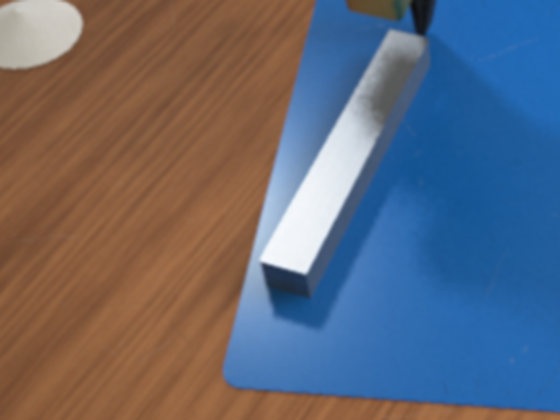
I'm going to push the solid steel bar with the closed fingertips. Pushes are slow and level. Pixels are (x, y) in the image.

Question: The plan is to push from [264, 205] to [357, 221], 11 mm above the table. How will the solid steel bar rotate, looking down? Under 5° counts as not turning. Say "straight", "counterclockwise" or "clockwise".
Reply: counterclockwise
